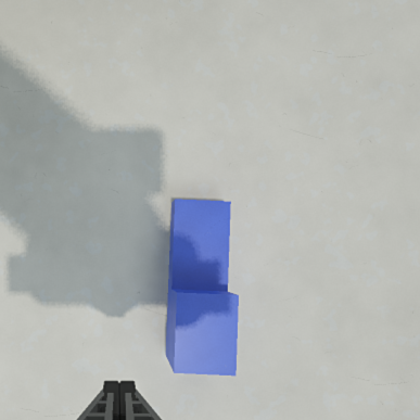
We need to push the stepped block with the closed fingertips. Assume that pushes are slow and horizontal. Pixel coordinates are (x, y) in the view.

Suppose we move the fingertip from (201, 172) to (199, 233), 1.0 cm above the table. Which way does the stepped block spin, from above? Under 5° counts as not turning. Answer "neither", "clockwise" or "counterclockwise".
neither
